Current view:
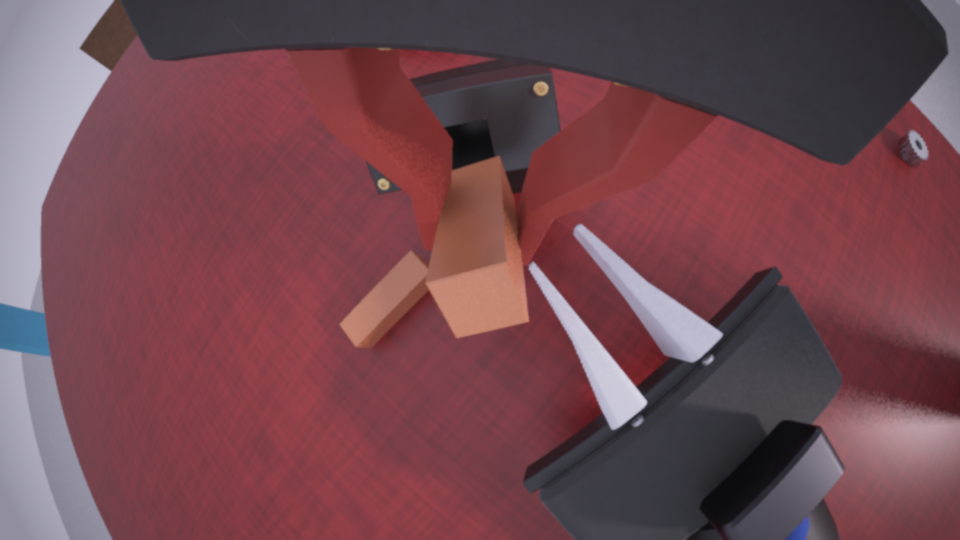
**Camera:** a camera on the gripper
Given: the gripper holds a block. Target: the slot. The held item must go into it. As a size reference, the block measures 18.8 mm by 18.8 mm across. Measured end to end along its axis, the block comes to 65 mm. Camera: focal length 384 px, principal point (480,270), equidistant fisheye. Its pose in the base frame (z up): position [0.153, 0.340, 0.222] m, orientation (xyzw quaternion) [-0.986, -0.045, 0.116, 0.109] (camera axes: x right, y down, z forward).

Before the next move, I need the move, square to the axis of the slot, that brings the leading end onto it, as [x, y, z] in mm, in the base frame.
[-7.1, 3.6, 6.4]
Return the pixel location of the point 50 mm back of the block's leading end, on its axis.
(480,265)
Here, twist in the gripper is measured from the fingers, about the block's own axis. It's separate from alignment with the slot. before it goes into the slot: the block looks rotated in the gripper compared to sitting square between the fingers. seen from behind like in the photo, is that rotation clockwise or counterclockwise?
counterclockwise
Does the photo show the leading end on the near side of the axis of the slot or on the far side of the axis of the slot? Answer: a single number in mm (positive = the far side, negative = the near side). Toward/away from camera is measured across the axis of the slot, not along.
+4.8
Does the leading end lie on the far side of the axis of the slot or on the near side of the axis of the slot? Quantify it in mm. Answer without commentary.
Far side, 4.8 mm
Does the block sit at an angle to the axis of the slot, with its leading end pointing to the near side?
No
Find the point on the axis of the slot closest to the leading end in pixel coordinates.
(461,168)
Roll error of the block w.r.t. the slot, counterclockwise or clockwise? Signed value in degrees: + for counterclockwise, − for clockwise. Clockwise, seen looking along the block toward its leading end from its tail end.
+7
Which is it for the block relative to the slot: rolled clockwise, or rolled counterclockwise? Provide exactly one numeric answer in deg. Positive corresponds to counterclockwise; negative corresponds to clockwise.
+7
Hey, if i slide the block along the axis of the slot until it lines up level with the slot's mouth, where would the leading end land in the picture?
(487,159)
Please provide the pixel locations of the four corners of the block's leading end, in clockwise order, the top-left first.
(451,171), (498,156), (513,199), (468,212)
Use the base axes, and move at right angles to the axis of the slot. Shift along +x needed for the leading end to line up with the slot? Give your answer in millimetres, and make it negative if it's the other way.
-7.1
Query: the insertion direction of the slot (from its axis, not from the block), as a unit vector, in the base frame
[-0.15, 0.79, -0.60]
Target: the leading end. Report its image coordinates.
(483,185)
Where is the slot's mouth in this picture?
(468,145)
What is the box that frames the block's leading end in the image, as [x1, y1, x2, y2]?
[451, 156, 513, 212]
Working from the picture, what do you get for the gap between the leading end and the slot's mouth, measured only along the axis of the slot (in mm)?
24.1 mm
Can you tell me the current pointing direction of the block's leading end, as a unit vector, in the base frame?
[-0.21, 0.75, -0.63]
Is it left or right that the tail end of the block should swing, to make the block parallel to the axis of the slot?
Left
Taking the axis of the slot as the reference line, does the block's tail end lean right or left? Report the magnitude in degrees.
Right, 3°
